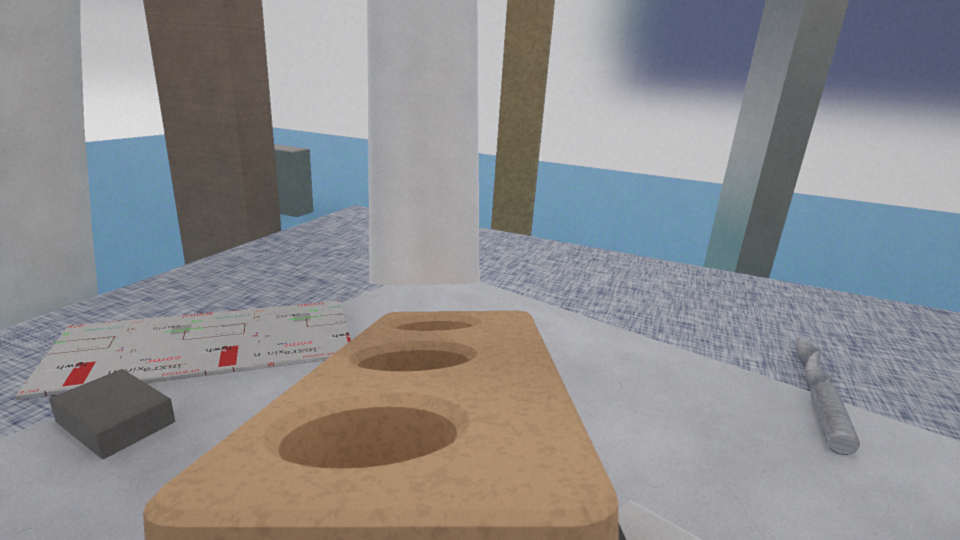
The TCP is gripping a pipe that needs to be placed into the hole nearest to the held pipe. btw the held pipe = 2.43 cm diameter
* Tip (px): (425, 282)
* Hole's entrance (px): (414, 354)
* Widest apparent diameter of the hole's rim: 111 px
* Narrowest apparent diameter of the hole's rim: 26 px
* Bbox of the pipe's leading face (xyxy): [369, 280, 478, 285]
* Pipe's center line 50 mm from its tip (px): (423, 57)
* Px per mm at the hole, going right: 4.4
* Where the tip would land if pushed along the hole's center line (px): (426, 356)
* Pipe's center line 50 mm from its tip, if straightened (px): (420, 52)
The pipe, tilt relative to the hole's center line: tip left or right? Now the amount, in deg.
Left, 0.8°
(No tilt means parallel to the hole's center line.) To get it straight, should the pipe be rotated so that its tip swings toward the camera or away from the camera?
Away from the camera
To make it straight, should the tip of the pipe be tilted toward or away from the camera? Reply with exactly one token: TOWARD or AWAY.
AWAY
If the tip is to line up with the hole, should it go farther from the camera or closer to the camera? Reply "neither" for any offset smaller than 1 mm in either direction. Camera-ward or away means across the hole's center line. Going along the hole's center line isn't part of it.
Farther
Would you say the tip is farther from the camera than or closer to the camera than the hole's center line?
Closer
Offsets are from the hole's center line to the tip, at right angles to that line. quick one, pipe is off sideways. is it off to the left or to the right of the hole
to the right
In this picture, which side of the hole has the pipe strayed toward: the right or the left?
It has strayed toward the right.
